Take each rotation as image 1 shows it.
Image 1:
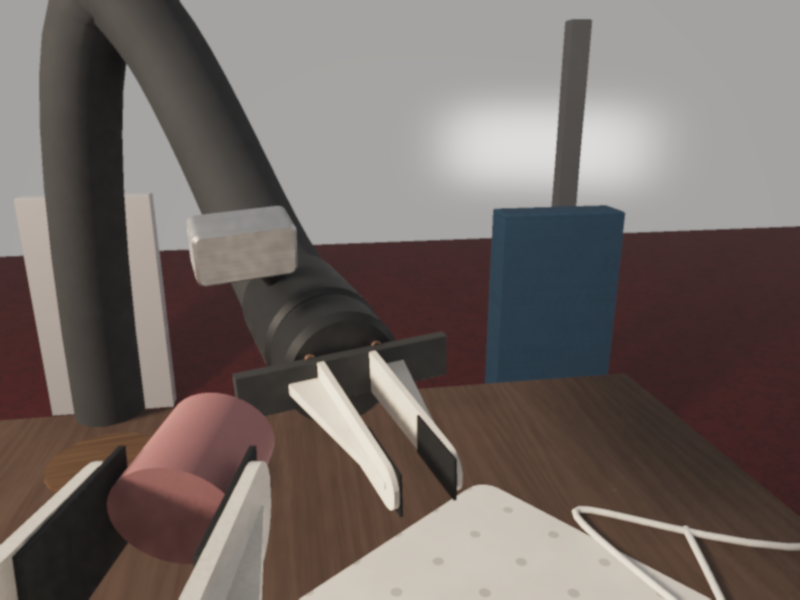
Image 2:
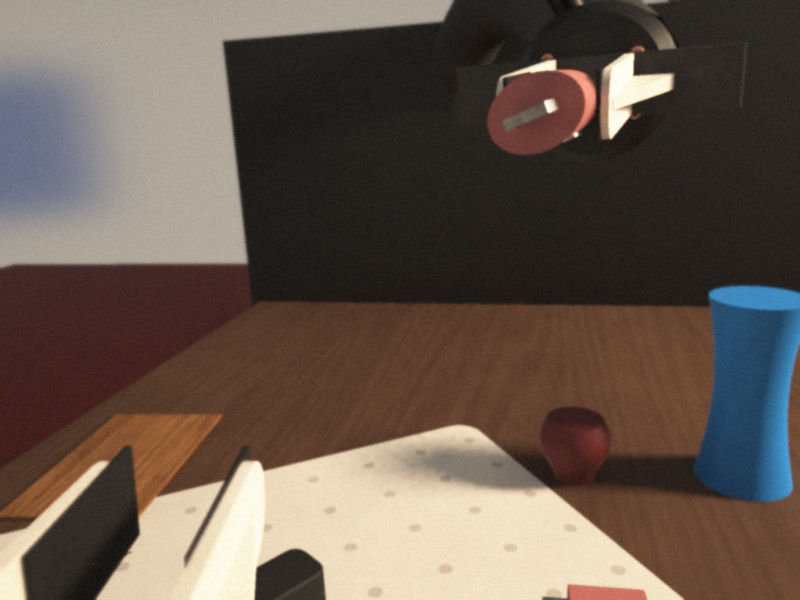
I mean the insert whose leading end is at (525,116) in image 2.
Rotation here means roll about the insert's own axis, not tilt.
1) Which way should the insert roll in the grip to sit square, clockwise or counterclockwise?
counterclockwise

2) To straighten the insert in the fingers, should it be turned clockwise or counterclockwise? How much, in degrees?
counterclockwise, 21°
